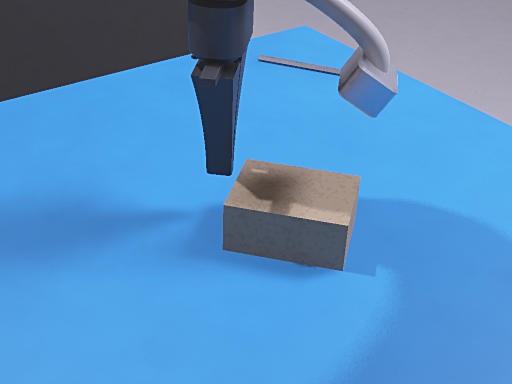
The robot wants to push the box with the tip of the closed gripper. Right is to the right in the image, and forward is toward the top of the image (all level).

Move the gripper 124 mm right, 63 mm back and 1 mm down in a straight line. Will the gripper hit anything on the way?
Yes
